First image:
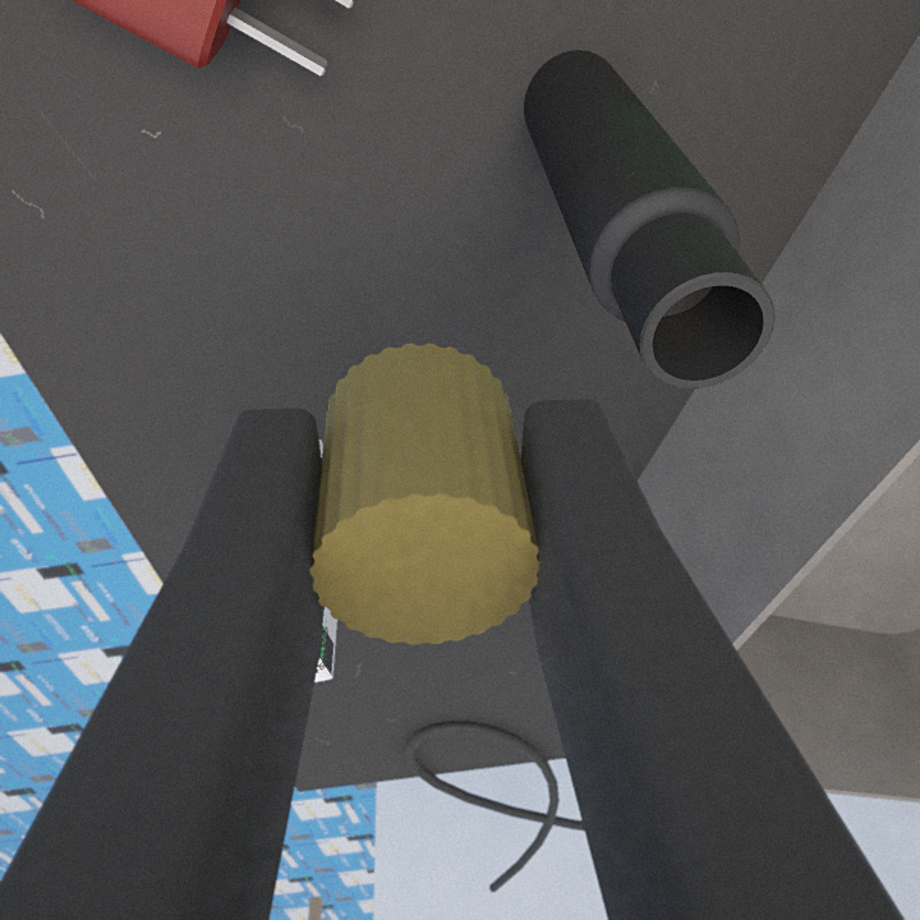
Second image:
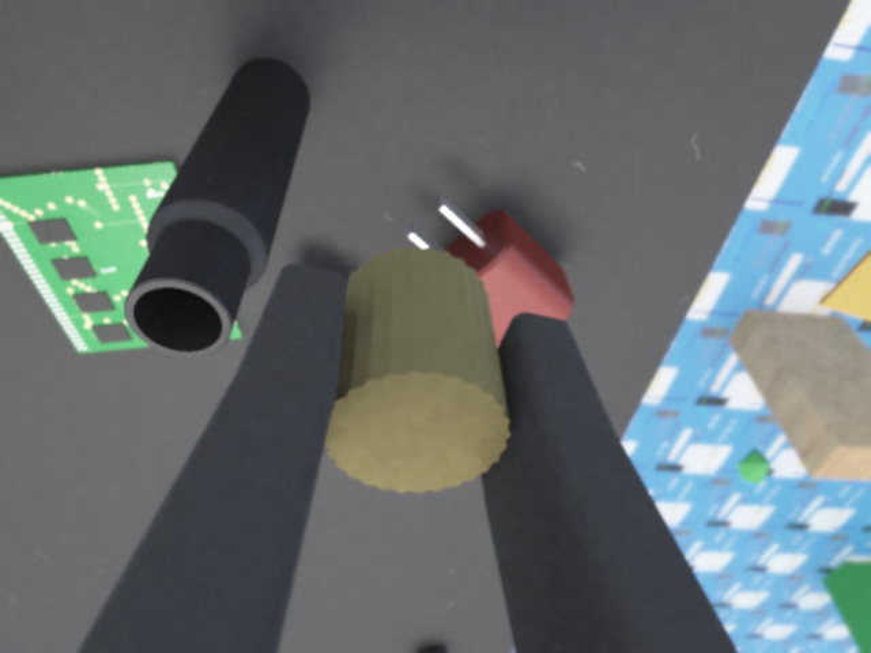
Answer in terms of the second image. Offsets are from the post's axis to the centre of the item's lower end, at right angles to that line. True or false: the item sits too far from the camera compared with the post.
False
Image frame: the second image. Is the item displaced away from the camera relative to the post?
No
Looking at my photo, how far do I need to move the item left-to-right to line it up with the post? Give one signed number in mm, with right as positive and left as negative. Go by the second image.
-35.6 mm
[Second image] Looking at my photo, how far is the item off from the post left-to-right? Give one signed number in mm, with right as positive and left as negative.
+35.6 mm
